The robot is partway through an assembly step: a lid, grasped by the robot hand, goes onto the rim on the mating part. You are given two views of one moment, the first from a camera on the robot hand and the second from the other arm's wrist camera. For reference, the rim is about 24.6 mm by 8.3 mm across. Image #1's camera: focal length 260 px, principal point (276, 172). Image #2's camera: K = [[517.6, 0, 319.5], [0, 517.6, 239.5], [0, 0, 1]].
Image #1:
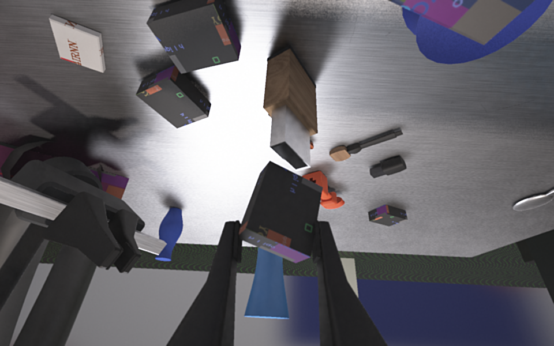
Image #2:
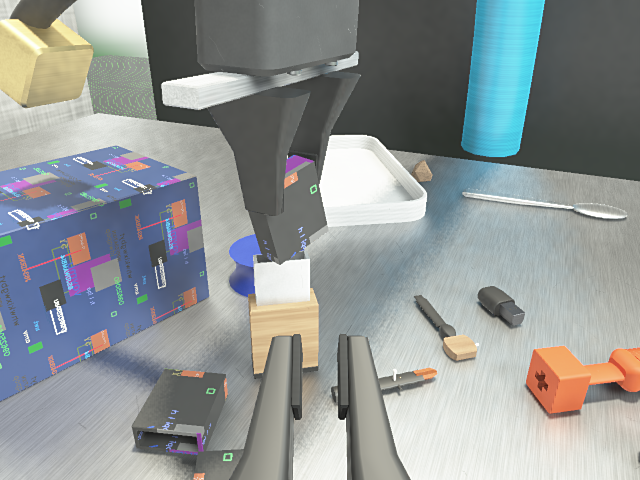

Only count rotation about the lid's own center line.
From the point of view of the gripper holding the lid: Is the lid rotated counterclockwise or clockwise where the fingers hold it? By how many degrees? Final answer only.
Clockwise, 25.6 degrees
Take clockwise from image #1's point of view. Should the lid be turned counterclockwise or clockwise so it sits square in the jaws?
Counterclockwise
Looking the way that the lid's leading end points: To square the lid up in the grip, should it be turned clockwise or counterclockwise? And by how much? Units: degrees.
Counterclockwise, 25.6 degrees
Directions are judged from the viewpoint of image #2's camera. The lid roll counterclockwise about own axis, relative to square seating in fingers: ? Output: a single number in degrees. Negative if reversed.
-25.6
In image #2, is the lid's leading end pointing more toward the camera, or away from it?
Away
